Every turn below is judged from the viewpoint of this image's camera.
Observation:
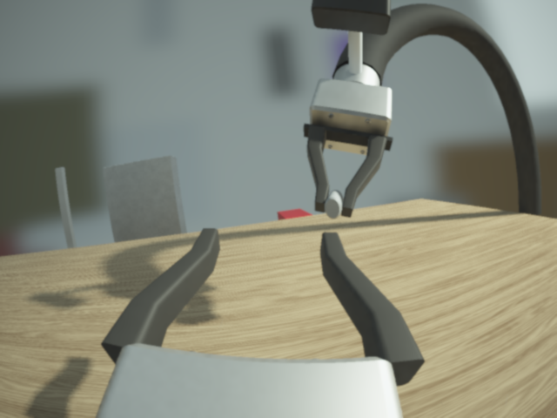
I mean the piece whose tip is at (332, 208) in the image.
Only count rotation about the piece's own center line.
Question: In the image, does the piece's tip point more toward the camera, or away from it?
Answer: Toward
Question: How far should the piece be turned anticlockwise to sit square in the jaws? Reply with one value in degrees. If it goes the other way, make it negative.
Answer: -16
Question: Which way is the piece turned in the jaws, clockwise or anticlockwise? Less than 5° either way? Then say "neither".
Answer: Anticlockwise
